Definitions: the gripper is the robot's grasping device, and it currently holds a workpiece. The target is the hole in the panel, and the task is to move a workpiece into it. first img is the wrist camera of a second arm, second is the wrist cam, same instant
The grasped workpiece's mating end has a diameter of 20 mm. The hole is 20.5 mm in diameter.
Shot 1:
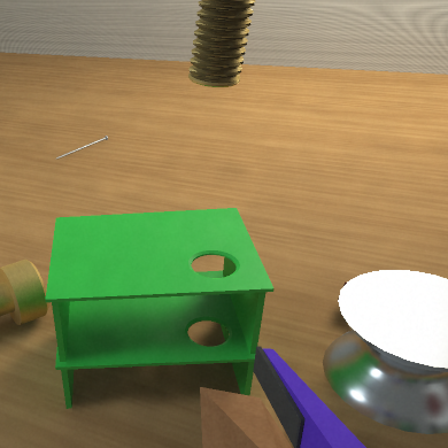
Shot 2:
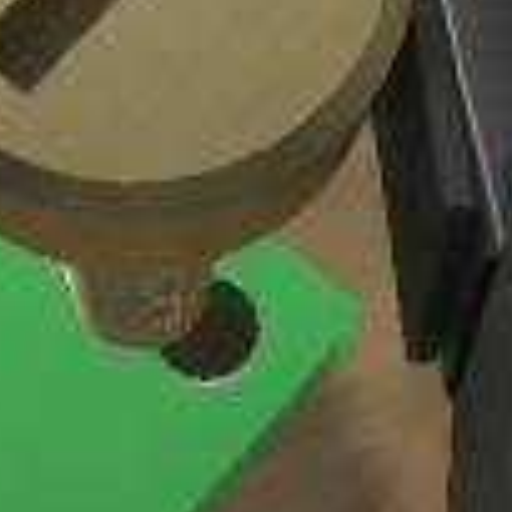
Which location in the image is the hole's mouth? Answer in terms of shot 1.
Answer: (213, 263)
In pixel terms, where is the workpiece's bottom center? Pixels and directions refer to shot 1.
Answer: (213, 79)
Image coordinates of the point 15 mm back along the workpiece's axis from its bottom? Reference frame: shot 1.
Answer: (220, 37)
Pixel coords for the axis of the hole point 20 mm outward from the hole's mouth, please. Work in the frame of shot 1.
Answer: (216, 226)
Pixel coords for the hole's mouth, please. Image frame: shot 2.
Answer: (206, 328)
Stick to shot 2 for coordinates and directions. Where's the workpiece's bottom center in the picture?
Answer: (137, 285)
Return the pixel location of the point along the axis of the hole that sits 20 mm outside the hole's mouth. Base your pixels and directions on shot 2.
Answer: (200, 317)
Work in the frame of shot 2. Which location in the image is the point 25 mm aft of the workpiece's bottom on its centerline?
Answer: (136, 250)
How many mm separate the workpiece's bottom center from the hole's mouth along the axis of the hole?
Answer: 82.4 mm
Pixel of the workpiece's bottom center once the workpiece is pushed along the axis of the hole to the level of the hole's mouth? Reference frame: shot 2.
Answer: (177, 339)
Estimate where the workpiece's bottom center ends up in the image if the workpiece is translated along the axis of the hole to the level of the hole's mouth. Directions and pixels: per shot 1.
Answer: (201, 261)
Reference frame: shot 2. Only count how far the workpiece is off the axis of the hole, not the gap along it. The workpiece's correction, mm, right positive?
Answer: 5.5 mm
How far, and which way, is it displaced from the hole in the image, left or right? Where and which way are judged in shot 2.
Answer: 5.5 mm left
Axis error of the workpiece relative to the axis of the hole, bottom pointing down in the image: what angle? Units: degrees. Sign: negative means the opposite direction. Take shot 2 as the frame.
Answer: 3
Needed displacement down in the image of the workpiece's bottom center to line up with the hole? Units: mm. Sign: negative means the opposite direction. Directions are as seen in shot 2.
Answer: -2.1
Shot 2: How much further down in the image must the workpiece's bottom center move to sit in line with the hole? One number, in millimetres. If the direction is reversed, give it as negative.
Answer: -2.1
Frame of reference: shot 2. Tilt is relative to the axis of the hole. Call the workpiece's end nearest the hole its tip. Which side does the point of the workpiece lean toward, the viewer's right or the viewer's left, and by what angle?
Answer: The viewer's left, 5°
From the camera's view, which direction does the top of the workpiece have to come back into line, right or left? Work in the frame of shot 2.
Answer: Left
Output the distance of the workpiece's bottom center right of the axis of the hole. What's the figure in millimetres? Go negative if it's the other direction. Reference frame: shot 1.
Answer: -5.6
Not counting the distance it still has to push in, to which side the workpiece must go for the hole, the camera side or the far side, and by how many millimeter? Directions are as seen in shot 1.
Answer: To the camera side, 1.5 mm.
